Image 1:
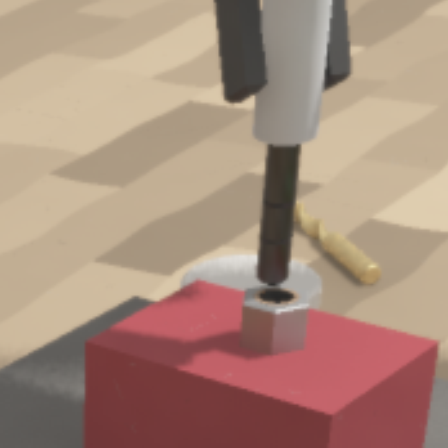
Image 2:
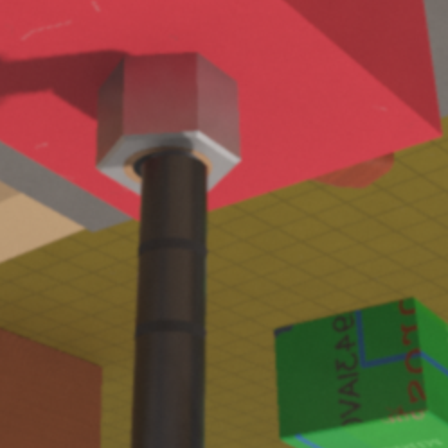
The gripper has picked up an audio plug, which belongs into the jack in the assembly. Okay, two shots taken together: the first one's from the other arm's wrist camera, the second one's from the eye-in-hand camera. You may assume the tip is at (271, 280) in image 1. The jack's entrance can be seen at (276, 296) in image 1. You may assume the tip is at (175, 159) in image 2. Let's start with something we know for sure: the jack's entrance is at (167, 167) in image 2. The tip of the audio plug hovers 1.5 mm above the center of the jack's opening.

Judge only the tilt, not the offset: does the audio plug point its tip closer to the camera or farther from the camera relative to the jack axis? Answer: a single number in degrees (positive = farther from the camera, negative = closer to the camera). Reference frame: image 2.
-4
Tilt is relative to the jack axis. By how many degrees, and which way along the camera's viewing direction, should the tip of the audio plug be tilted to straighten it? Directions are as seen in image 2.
4° away from the camera
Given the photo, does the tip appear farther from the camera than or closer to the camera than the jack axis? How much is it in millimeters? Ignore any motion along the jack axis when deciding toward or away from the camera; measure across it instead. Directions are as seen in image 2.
Closer, 4.5 mm
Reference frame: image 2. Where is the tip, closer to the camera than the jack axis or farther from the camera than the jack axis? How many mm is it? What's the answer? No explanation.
Closer, 4.5 mm
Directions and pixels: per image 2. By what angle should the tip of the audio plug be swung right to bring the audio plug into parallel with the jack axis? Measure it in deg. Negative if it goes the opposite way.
-2
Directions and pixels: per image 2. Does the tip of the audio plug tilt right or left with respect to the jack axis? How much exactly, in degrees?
Right, 2°
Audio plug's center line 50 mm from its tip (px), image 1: (294, 23)
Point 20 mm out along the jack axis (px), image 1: (285, 196)
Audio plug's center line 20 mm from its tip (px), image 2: (169, 370)
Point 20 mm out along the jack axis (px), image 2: (168, 366)
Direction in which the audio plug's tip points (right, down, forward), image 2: [0.03, -0.84, 0.54]
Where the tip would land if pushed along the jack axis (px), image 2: (174, 145)
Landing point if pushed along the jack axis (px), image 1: (271, 287)
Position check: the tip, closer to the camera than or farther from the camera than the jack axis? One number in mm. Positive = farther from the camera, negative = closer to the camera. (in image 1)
4.5
